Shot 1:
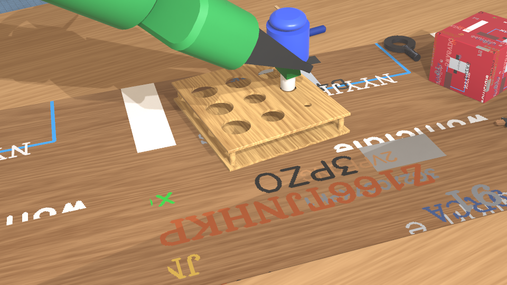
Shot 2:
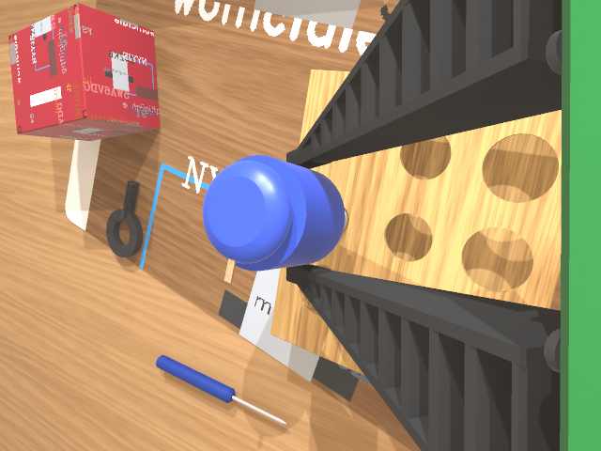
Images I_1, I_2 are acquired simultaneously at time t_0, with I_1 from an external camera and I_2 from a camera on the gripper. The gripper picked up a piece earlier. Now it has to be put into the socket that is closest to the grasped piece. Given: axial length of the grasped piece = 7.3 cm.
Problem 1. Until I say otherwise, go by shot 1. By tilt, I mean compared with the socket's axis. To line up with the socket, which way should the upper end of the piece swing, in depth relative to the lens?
Away from the lens
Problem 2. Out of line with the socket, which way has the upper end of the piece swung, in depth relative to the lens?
Toward the lens
